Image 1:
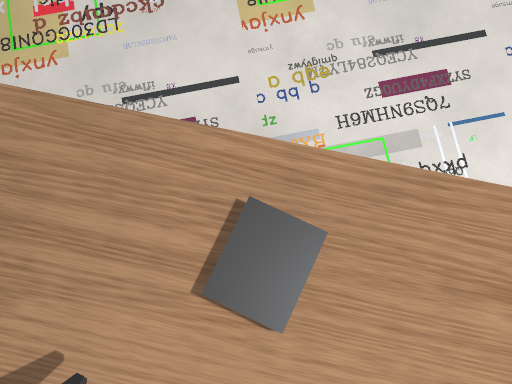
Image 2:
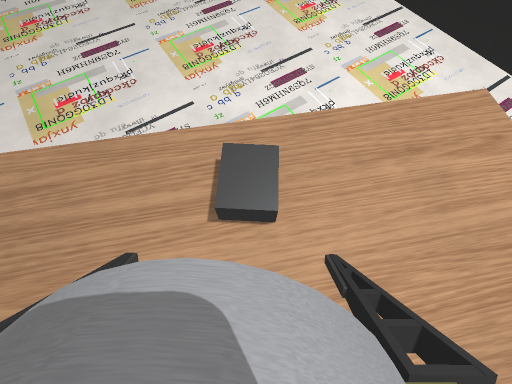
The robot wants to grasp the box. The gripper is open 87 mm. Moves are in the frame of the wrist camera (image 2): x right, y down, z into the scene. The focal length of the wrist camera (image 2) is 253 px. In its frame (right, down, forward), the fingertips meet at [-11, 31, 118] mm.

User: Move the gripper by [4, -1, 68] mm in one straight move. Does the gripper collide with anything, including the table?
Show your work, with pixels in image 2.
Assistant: Path of the gripper's tip: [231, 257] to [246, 232]
Height above the table: 92 mm to 32 mm
Nothing is in the way.
Answer: No.
